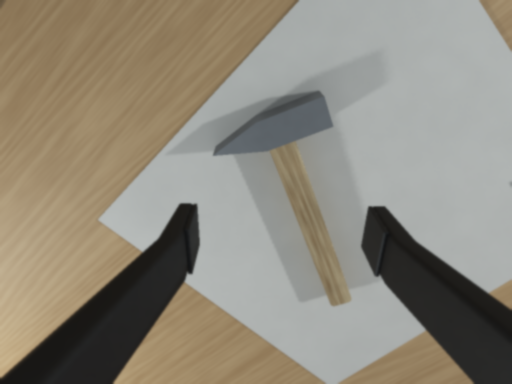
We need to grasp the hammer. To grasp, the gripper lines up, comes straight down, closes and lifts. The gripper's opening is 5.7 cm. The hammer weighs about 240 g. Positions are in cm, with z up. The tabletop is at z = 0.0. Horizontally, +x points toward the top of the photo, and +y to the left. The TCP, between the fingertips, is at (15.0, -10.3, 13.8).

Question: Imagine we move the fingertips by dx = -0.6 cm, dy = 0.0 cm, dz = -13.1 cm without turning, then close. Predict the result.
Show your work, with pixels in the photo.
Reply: Open fingertips: (227, 132) and (310, 133)
Their height above the table: 0.7 cm
Way in: a finger hits the hammer at (314, 127).
Answer: A finger hits the hammer on the way in.
